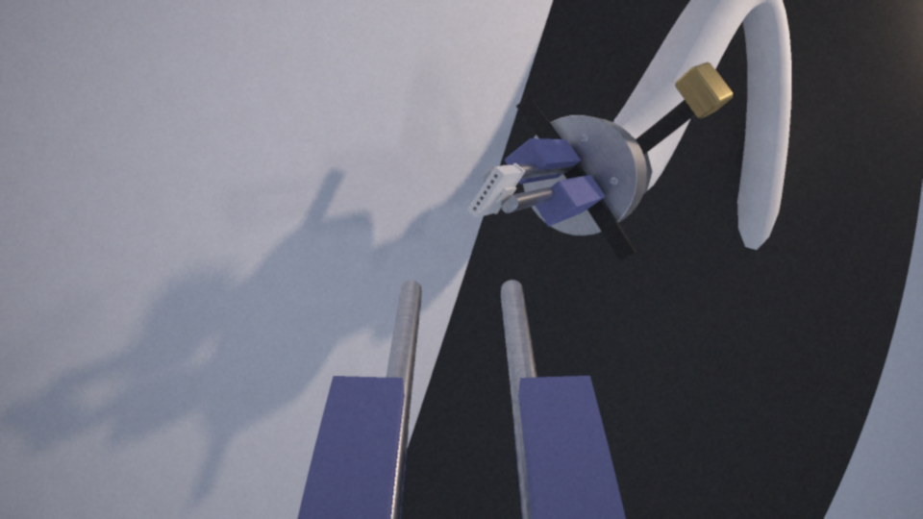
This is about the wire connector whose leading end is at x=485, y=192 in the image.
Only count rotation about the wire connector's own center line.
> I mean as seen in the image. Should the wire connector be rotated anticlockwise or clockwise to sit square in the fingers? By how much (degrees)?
Clockwise, 18°
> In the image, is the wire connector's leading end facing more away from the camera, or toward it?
Toward
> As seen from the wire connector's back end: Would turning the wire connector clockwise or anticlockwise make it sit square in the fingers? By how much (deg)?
Anticlockwise, 18°
